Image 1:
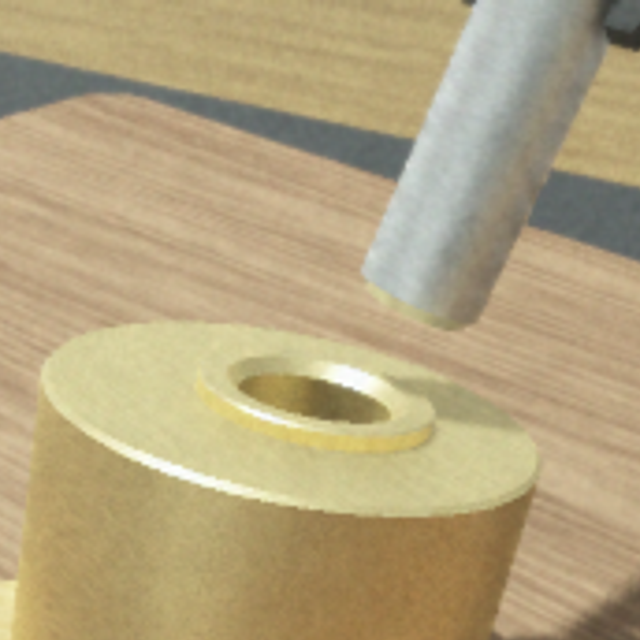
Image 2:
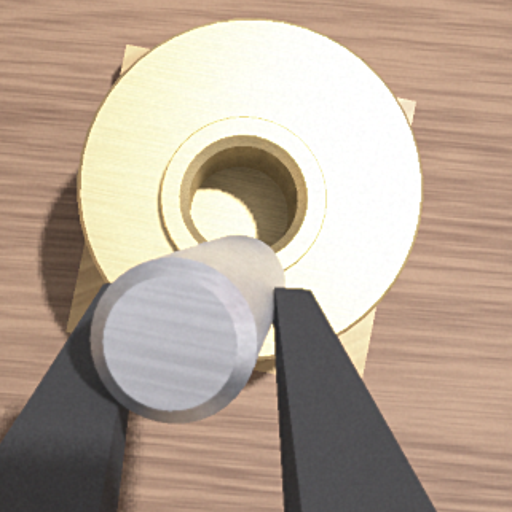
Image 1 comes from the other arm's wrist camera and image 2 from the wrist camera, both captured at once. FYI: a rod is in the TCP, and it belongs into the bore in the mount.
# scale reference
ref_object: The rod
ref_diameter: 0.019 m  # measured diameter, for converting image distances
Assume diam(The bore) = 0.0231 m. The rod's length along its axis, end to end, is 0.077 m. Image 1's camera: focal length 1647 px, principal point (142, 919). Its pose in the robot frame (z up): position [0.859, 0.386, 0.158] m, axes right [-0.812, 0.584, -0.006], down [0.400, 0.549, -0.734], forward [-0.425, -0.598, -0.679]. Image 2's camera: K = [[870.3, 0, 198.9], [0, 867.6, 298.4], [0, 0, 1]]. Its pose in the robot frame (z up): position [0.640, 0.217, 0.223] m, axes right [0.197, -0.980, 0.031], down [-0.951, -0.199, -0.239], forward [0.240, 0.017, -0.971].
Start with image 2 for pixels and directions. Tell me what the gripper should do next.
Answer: Swing the rod's rear end 8° right and 9° up in the image, pivoting on its tip. Move the rod 0.0017 m right and 0.0184 m up in the image. Then push it straight in.
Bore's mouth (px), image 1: (317, 388)
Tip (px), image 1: (413, 308)
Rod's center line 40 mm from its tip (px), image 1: (542, 24)
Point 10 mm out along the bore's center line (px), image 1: (332, 319)
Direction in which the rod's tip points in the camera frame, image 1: [-0.35, 0.77, 0.53]
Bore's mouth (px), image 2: (243, 198)
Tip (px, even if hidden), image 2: (237, 282)
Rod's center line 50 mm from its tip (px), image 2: (202, 314)
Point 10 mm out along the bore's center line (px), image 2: (245, 189)
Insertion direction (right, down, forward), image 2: [0.01, 0.05, 1.00]
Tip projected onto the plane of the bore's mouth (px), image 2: (235, 285)
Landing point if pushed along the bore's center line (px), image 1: (397, 374)
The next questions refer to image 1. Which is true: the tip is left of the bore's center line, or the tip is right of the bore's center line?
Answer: Right
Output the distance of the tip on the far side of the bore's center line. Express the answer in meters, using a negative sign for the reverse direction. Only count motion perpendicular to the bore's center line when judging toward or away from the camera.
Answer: +0.0147
